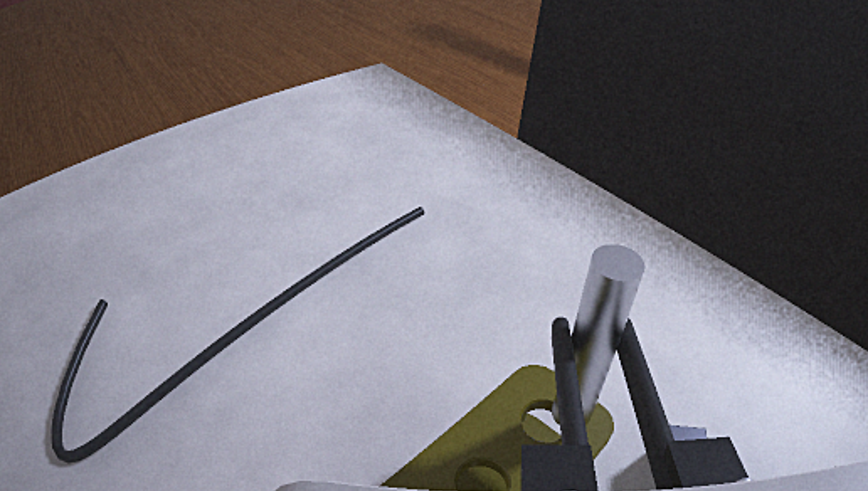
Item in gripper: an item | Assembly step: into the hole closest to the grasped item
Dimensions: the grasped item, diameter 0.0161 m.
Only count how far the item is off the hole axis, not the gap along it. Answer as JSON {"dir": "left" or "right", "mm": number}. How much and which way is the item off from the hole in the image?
{"dir": "right", "mm": 8.7}

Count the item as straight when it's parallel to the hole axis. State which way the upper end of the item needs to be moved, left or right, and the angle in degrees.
Right, 3 degrees

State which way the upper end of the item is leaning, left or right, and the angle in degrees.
Left, 3 degrees

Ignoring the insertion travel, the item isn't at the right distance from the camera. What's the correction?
Bring it closer to the camera.

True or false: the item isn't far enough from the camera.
False
